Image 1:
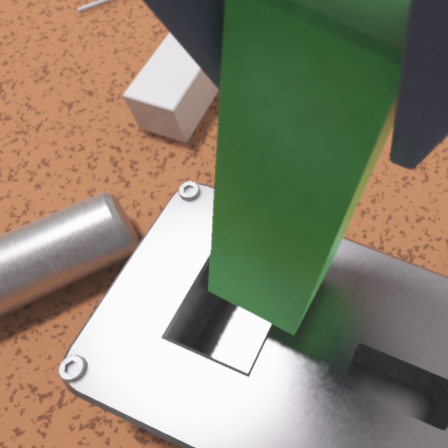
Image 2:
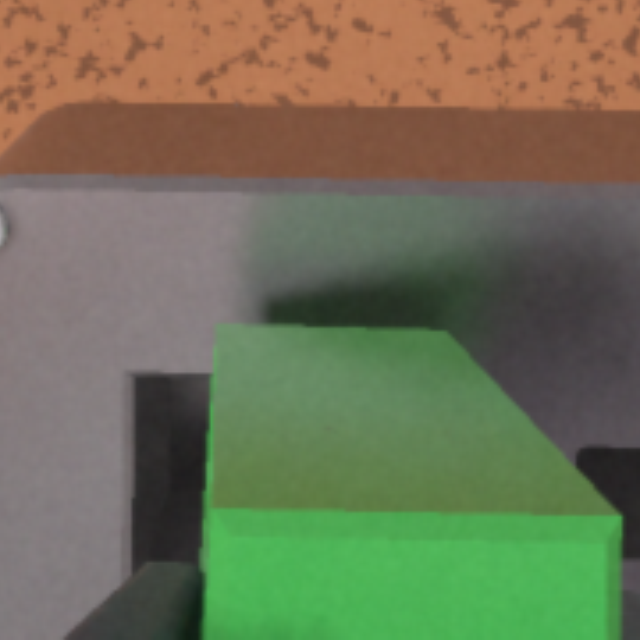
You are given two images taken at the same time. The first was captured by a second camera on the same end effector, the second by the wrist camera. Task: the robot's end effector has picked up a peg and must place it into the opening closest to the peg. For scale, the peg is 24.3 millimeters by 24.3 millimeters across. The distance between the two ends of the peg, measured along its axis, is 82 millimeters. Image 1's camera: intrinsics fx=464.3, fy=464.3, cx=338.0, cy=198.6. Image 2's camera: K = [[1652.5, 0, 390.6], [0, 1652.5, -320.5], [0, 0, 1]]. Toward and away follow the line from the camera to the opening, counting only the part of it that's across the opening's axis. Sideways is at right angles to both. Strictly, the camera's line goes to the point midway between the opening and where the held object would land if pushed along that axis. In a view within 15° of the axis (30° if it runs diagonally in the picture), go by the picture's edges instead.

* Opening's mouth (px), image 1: (228, 311)
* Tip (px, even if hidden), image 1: (272, 277)
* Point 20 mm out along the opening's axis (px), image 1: (214, 289)
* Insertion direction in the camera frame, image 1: [-0.04, 0.49, 0.87]
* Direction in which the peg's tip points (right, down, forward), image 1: [-0.24, 0.61, 0.75]
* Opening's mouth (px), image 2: (242, 495)
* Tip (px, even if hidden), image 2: (324, 449)
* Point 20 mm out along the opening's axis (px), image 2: (218, 592)
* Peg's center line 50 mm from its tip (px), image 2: (365, 588)
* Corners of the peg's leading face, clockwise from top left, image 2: (226, 334), (432, 340), (425, 566), (212, 563)
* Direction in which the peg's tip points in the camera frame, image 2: [-0.10, 0.24, 0.97]
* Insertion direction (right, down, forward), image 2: [0.03, 0.01, 1.00]
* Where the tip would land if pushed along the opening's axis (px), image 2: (331, 402)
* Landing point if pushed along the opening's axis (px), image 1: (276, 291)
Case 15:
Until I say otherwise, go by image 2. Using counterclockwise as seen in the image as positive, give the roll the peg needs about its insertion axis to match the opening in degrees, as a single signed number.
2.3
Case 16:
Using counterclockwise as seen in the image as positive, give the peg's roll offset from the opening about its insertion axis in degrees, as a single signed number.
-2.3
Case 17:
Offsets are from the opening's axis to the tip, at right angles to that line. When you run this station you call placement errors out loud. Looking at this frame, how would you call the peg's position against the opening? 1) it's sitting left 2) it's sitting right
2
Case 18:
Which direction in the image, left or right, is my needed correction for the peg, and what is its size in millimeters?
Left, 7.8 mm
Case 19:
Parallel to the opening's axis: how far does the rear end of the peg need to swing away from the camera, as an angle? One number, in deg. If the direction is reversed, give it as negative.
14.5
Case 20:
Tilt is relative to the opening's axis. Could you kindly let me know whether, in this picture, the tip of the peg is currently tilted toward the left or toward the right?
The tip is tilted toward the left.
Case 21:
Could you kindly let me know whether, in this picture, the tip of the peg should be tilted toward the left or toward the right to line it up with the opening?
The tip should be tilted toward the right.
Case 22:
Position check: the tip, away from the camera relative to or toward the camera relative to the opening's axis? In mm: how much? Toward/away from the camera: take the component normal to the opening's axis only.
Toward, 12.2 mm
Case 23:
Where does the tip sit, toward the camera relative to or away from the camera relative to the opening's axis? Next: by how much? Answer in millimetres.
Toward, 12.2 mm
